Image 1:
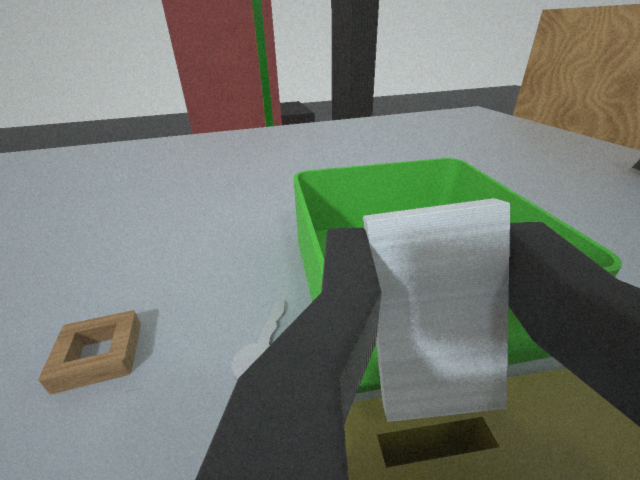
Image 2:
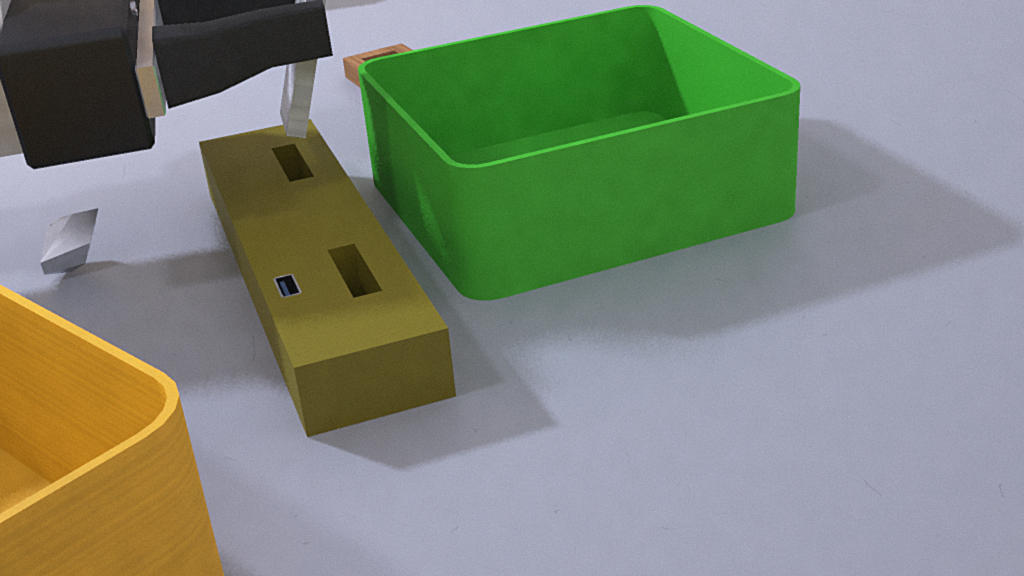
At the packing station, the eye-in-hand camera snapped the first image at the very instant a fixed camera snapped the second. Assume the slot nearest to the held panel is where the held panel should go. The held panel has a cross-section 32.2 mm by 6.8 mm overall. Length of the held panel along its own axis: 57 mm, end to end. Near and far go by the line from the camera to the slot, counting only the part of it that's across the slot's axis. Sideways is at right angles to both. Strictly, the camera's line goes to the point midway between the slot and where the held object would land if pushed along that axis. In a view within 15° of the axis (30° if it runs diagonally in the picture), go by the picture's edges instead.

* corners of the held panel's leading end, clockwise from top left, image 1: x=382, y=403, x=493, y=391, x=506, y=409, x=387, y=422
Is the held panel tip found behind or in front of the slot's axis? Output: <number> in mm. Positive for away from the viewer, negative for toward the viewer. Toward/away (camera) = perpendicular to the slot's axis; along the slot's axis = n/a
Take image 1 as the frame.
1.8
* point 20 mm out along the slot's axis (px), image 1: x=449, y=402
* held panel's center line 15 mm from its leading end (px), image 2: x=297, y=86
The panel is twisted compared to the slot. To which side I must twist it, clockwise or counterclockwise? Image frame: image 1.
Counterclockwise
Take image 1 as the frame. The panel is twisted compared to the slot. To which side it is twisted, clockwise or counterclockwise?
Clockwise
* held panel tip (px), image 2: x=292, y=125
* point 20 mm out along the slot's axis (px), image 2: x=283, y=112
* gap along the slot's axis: 14.2 mm
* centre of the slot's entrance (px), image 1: x=437, y=440
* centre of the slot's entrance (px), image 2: x=292, y=162
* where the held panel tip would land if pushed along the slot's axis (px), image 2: x=298, y=160
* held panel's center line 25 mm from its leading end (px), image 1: x=438, y=327
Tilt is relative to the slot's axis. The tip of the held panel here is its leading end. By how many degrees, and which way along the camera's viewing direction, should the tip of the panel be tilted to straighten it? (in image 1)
11.4° away from the camera
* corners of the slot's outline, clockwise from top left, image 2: x=271, y=148, x=294, y=143, x=314, y=176, x=289, y=181
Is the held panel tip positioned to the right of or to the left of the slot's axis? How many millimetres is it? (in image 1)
1.5 mm left
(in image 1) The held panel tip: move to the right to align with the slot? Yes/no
yes
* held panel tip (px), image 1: x=441, y=406
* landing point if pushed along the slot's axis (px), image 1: x=433, y=432
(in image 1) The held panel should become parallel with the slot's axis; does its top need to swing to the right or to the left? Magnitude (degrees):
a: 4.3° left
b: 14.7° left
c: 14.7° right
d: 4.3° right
c
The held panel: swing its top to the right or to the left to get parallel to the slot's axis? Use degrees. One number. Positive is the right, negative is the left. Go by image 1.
14.7
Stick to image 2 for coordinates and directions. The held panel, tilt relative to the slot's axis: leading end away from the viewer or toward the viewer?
toward
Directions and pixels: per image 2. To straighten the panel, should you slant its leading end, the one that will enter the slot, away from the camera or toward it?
away
